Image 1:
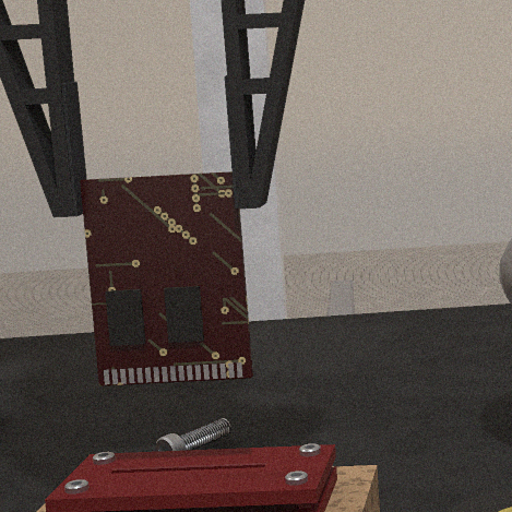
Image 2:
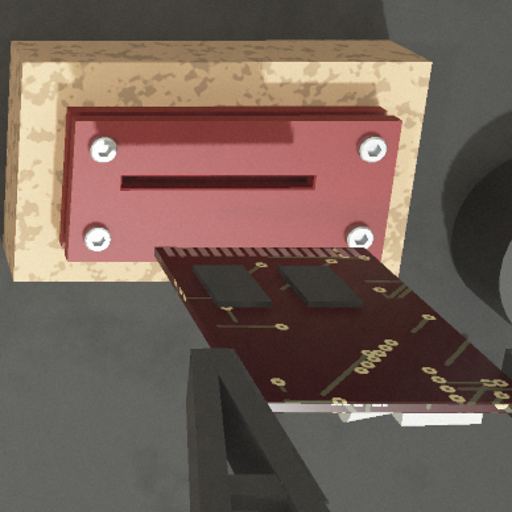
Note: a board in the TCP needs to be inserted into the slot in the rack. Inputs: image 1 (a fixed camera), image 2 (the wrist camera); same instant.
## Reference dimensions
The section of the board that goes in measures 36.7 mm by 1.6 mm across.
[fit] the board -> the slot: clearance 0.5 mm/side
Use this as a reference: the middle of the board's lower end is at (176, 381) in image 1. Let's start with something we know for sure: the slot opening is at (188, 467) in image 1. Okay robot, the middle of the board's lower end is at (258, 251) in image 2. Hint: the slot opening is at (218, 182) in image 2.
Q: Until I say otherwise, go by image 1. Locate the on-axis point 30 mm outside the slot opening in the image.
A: (178, 349)
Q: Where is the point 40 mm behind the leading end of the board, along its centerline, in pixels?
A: (162, 216)
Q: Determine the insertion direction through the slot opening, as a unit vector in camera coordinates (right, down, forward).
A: [0.04, 0.99, 0.14]
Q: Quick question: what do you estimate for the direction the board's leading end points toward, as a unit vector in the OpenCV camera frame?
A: [0.05, 0.99, 0.10]
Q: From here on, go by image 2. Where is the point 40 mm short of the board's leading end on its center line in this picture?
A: (360, 368)
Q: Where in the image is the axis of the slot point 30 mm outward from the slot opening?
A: (275, 249)
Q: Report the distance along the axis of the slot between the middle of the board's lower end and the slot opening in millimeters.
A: 23 mm
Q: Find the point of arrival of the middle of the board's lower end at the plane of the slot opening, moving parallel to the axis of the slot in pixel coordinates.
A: (216, 199)
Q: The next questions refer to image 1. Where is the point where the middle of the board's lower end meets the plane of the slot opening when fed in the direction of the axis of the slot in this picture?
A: (183, 473)
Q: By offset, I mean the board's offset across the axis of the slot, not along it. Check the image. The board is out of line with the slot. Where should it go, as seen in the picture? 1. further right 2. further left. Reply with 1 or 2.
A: 1
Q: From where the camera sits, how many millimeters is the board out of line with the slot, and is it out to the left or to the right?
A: 1 mm, to the left
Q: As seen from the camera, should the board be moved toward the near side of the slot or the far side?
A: far
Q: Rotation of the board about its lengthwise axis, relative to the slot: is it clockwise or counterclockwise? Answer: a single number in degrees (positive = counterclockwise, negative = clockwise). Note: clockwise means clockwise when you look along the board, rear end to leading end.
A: 0
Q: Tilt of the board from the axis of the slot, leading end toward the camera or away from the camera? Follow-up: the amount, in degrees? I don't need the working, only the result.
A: Toward, 2 degrees
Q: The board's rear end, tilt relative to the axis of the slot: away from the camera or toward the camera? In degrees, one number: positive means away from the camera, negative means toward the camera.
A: 2
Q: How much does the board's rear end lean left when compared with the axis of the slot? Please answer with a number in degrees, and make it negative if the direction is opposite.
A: 0
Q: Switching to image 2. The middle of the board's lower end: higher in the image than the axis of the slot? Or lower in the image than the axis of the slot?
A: Lower
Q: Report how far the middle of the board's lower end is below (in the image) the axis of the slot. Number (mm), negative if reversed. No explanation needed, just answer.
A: 4
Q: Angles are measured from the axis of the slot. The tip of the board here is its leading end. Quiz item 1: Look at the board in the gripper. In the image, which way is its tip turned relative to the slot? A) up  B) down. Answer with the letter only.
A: B
